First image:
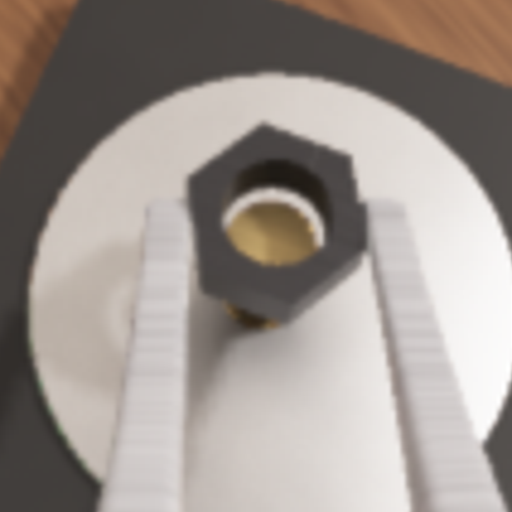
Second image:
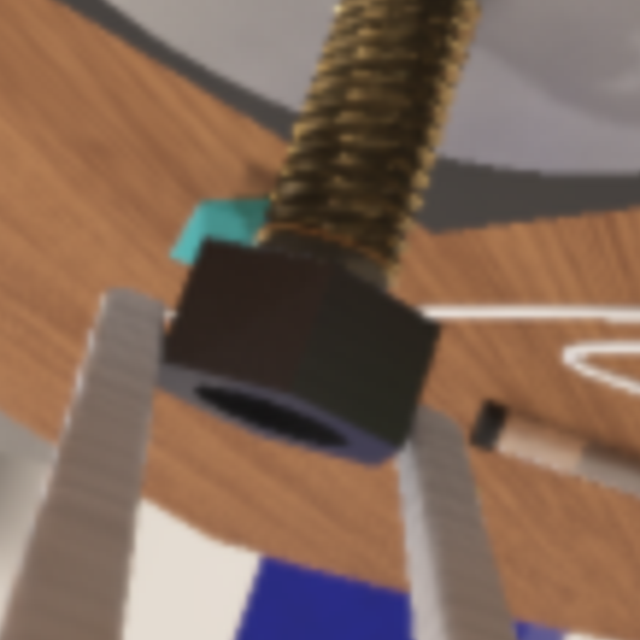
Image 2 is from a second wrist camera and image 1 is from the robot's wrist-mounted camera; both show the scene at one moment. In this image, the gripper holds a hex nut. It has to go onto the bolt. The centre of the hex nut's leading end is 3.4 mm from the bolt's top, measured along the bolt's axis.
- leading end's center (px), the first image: [272, 238]
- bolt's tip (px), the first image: [271, 244]
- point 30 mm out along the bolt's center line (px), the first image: [281, 188]
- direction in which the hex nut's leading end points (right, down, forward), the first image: [-0.03, 0.30, 0.95]
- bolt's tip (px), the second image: [324, 265]
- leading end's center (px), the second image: [314, 295]
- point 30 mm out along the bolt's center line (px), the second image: [232, 537]
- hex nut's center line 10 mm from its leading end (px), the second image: [282, 384]
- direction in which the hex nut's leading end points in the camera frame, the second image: [0.33, -0.91, 0.26]
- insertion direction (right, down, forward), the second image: [0.31, -0.90, 0.29]
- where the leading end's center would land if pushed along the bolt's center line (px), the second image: [324, 265]
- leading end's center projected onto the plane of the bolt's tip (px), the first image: [271, 243]
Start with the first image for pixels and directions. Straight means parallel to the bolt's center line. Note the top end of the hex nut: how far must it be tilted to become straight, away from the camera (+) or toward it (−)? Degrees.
-2°
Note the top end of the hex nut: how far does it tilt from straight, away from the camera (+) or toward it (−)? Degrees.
2°
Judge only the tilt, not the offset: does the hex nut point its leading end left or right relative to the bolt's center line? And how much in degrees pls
0 deg
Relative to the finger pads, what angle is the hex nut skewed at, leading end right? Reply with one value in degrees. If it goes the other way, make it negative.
0
